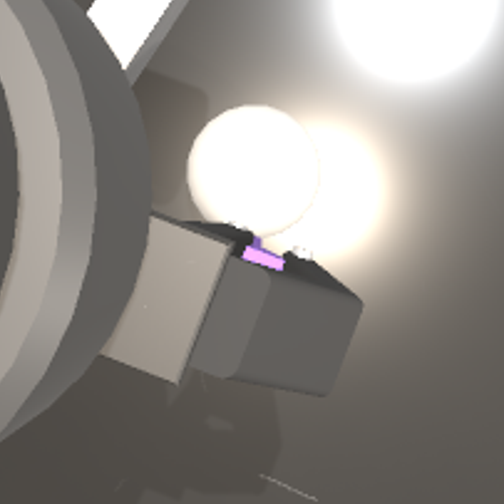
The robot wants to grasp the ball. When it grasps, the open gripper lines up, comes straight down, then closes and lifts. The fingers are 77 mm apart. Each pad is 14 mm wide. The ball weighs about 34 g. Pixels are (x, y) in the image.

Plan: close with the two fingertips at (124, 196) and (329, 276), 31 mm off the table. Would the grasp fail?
Yes
